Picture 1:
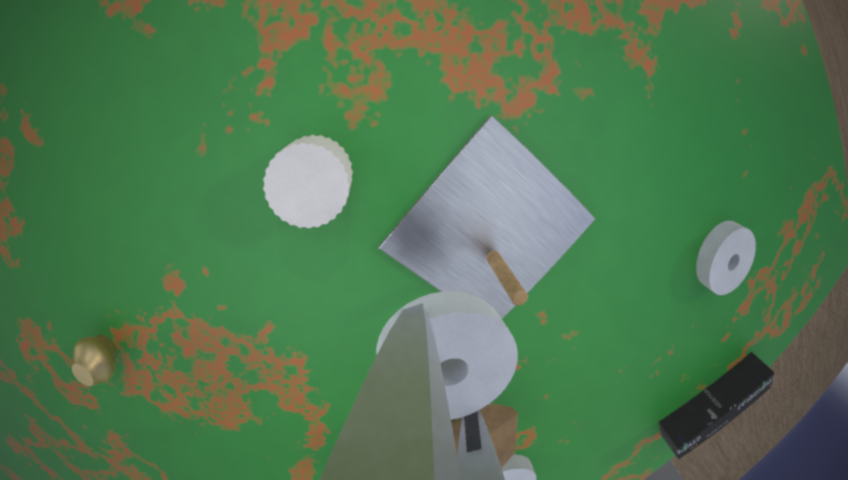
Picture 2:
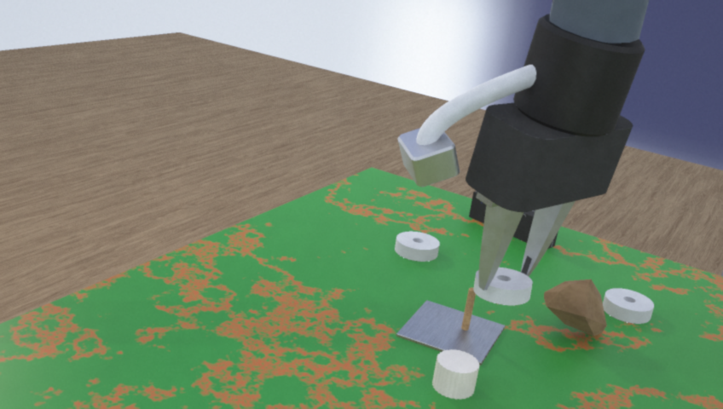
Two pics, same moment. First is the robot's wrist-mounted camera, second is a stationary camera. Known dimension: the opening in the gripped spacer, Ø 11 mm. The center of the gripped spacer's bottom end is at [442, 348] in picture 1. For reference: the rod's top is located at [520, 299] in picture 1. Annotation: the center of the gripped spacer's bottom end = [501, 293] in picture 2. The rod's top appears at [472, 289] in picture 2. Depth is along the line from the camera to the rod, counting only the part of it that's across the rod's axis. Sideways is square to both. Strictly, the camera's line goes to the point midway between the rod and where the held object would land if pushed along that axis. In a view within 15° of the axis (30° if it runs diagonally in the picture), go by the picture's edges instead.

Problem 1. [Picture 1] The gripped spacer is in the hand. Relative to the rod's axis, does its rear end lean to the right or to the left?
right
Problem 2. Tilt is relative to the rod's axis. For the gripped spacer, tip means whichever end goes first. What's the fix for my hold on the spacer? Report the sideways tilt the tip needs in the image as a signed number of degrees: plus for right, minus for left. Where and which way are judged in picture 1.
3.8°
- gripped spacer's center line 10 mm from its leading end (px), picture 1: [449, 366]
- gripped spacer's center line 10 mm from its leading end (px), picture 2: [503, 281]
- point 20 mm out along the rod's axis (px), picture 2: [477, 266]
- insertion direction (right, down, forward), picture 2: [-0.12, 0.92, 0.36]
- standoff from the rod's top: 1.3 cm
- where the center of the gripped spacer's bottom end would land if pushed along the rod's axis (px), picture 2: [498, 307]
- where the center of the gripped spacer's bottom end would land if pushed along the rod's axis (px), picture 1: [436, 327]
